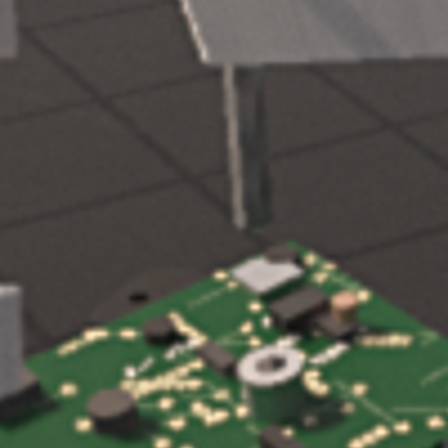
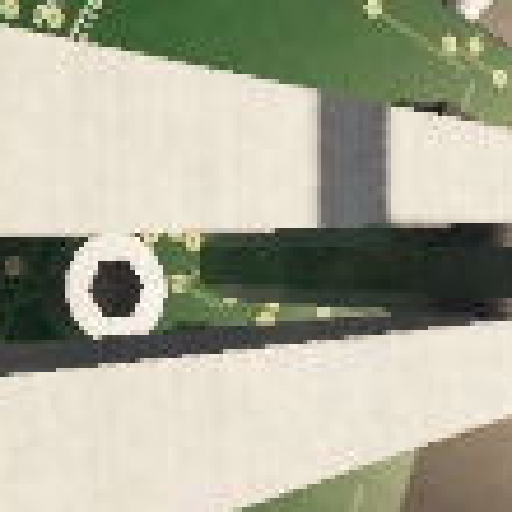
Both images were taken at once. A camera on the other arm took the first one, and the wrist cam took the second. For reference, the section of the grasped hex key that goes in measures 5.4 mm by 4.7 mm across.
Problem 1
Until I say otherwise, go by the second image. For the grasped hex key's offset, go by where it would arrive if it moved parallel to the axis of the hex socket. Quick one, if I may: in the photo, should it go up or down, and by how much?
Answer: Down, 0.7 mm
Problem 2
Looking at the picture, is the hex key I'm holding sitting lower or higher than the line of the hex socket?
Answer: higher
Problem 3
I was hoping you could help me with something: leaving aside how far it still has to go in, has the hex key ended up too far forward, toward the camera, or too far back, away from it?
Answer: forward
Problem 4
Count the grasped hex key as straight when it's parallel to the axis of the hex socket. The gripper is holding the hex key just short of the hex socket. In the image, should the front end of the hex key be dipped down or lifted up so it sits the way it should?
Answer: down
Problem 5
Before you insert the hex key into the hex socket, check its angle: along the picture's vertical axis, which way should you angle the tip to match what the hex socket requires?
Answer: Down
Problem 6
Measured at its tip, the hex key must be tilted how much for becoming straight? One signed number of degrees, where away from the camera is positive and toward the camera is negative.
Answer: -2.1°
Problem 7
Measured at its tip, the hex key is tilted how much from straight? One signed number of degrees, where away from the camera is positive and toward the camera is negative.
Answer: +2.1°
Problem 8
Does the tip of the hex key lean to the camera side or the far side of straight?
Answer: It leans to the far side, by 2.1°.
